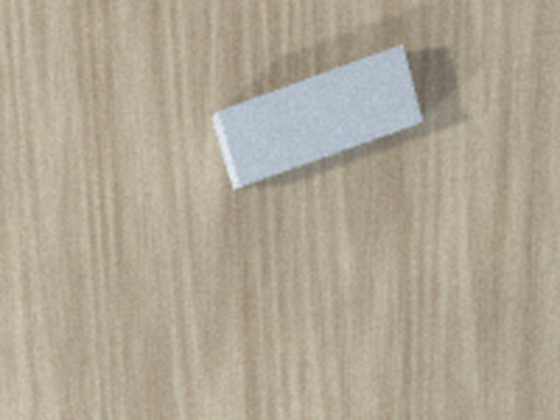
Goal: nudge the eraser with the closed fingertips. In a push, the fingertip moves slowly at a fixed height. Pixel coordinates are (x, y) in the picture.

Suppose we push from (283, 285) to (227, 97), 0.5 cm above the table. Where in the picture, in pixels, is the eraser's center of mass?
(315, 119)

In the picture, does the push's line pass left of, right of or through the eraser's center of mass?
Left of it

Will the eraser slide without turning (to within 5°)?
No.
